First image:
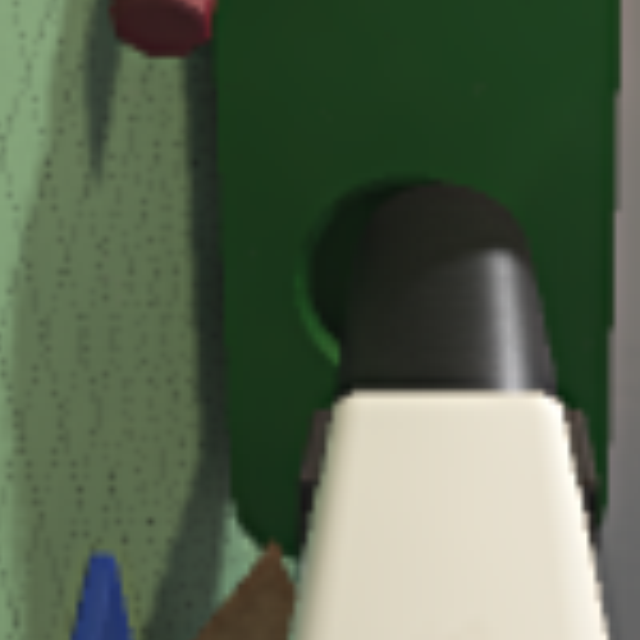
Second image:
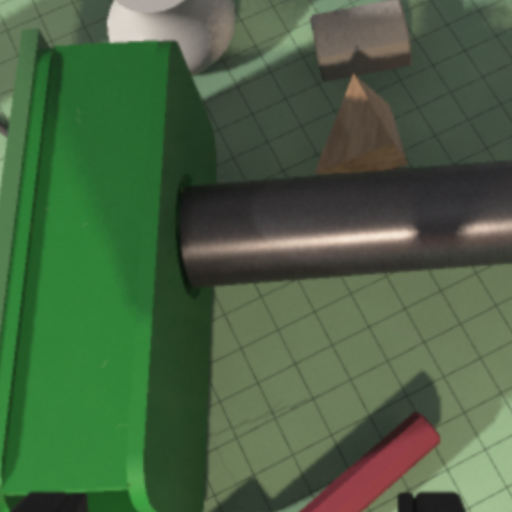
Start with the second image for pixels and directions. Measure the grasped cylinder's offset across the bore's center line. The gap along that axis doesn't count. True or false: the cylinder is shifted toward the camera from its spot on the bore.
True
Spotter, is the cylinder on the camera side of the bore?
Yes
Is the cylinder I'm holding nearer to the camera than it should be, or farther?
It's nearer than it should be.
